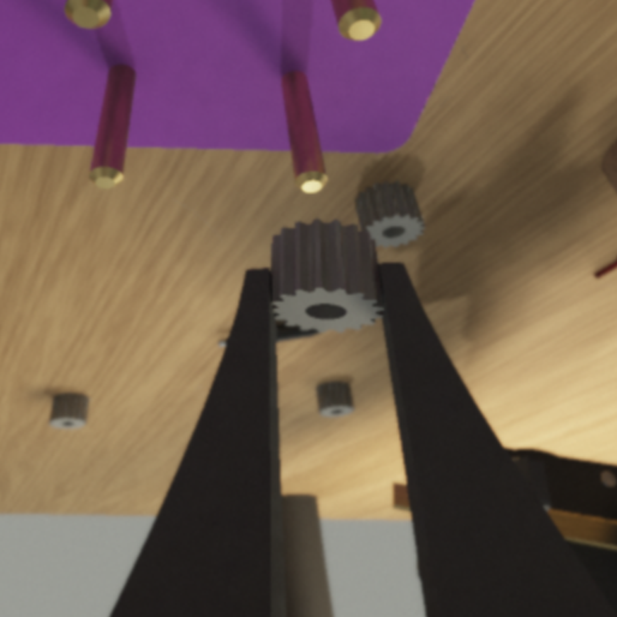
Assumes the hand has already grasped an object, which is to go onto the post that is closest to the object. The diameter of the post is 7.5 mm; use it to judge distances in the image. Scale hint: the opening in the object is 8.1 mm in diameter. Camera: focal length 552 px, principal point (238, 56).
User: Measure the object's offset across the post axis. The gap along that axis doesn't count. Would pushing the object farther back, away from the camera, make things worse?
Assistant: Yes
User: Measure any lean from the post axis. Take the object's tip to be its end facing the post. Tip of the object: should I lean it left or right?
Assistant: Left.
